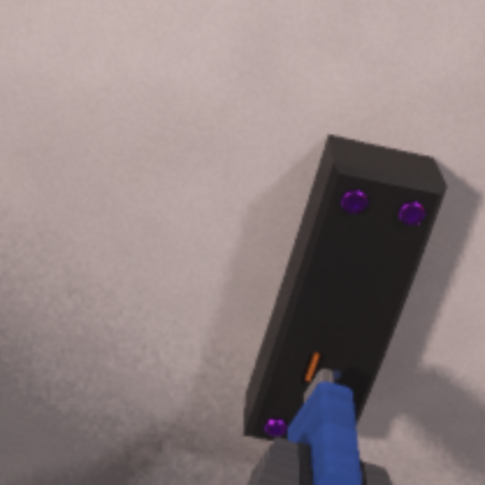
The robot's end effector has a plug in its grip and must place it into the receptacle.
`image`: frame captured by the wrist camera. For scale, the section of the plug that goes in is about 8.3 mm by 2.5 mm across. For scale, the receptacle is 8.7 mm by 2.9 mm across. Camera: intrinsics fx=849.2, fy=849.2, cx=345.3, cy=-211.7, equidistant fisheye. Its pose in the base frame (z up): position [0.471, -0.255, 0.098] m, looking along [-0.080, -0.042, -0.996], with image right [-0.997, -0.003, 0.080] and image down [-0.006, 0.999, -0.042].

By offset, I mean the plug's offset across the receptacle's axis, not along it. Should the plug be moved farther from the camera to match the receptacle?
Yes

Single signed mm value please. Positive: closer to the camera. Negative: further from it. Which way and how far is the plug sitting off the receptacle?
2

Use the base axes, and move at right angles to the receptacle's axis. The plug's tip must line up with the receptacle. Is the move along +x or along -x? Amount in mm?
+x, 1 mm

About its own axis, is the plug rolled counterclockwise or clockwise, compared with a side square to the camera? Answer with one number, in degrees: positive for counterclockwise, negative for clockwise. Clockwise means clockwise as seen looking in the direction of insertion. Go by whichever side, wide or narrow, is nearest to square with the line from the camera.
-28

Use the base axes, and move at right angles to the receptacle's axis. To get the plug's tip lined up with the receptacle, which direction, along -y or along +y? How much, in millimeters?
+y, 2 mm

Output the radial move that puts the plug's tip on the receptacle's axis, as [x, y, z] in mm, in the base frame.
[0.6, 1.8, 0.0]

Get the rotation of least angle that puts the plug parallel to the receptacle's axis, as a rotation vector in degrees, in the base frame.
[2, -1, 0]

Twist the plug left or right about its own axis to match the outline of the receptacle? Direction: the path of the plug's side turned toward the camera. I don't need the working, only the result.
left

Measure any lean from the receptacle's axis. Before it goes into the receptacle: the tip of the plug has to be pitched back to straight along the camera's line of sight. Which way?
Away from the lens
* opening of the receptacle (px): (312,370)
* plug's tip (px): (317,384)
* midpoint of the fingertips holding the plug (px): (319,464)
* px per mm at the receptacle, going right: 5.6

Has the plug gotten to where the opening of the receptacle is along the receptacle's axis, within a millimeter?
no
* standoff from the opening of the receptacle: 7 mm
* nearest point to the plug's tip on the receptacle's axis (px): (314,392)
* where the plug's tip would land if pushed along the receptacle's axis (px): (315,362)
